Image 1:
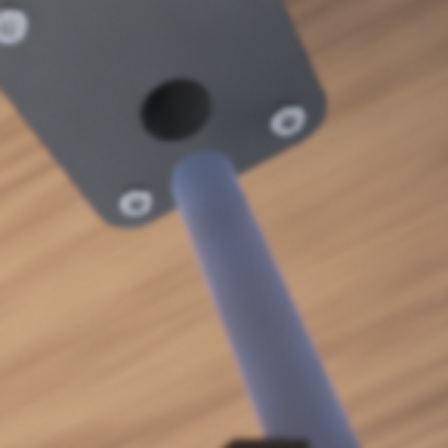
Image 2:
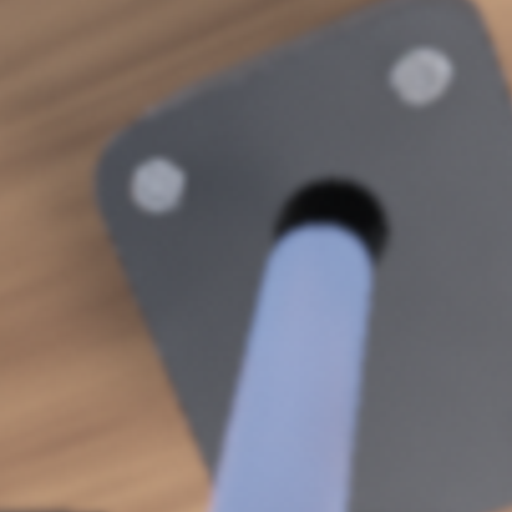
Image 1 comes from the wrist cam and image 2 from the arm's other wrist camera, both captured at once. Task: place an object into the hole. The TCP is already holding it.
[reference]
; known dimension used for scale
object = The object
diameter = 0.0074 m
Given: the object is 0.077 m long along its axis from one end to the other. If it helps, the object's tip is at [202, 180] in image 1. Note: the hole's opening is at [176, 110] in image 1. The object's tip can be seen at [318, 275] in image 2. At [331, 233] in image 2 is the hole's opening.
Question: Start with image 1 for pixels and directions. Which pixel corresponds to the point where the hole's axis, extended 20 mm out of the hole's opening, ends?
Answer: [214, 220]
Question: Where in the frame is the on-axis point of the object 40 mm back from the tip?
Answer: [295, 404]
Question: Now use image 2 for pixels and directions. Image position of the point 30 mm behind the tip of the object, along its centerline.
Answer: [287, 452]
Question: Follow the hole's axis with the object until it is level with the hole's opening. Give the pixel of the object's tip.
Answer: [330, 243]
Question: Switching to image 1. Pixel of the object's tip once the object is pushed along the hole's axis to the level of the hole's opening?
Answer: [176, 105]
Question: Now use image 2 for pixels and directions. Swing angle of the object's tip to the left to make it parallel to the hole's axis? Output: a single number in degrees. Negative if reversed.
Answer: -1
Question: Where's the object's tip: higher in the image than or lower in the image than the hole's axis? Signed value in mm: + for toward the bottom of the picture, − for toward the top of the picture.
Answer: 0.8
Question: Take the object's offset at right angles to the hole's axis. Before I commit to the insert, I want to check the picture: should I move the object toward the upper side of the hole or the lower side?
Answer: Move it toward the upper side in the picture.
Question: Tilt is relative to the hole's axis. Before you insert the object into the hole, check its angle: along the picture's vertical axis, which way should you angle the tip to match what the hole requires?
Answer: Down
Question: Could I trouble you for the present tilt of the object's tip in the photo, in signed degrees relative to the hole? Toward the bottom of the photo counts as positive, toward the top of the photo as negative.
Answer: -10°
